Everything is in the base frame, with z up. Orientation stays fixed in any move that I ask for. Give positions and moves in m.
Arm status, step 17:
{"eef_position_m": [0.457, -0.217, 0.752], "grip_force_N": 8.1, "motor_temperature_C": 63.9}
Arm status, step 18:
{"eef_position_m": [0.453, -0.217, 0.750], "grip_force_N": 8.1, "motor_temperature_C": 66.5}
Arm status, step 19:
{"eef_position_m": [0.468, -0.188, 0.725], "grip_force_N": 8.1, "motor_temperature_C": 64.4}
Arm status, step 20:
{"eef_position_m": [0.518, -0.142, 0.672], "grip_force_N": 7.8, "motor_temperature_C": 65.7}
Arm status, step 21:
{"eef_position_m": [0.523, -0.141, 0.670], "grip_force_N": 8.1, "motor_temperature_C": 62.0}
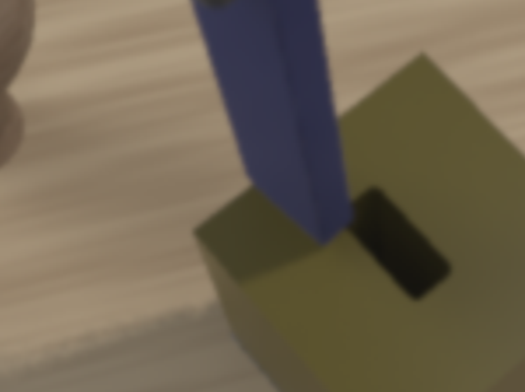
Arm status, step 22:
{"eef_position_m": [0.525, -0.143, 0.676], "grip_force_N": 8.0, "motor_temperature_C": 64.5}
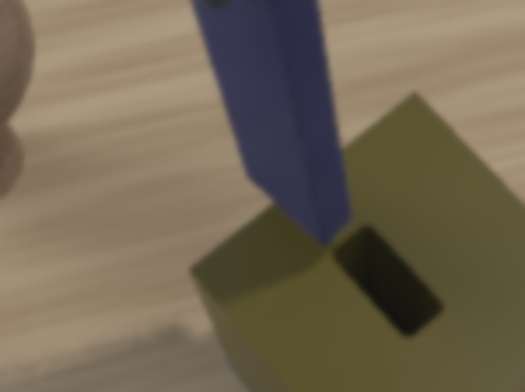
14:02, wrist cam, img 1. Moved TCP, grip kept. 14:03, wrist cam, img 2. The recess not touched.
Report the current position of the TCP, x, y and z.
[0.525, -0.143, 0.676]
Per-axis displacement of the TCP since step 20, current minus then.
[0.007, -0.001, 0.004]
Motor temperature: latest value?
64.5 C
